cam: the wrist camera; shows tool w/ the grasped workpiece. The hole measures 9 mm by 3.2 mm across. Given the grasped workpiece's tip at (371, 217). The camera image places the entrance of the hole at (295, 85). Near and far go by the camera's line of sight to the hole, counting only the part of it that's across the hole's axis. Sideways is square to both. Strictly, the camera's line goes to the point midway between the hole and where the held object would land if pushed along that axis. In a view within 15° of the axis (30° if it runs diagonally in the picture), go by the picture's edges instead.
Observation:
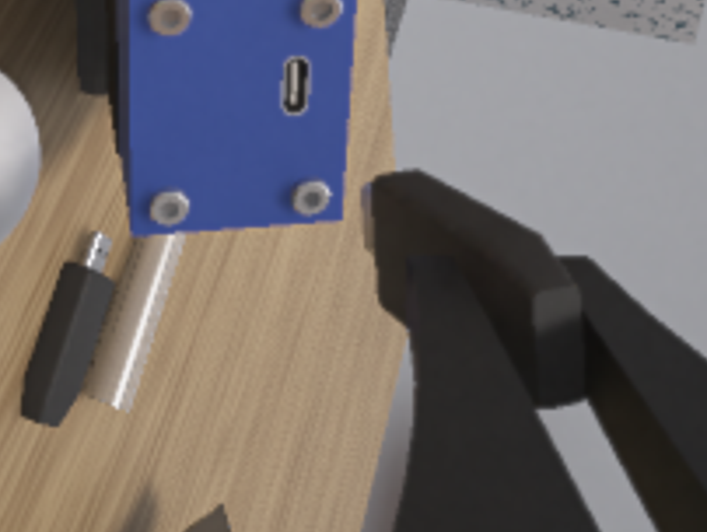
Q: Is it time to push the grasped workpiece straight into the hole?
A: No. Tilt the grasped workpiece's rear end 15 degrees left and 14 degrees farther from the camera, pivoting on its tip. Move the grasped workpiece 1.4 mm left. Then push it straight in.
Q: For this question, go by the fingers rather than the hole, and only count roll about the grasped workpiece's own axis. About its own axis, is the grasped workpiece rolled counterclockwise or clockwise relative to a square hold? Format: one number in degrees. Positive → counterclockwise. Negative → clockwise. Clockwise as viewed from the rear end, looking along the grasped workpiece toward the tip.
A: 4
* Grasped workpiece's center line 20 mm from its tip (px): (463, 281)
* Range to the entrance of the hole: 15.4 cm
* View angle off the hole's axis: 33 degrees
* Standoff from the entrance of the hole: 30.4 mm
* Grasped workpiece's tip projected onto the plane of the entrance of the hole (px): (305, 82)
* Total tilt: 21 degrees
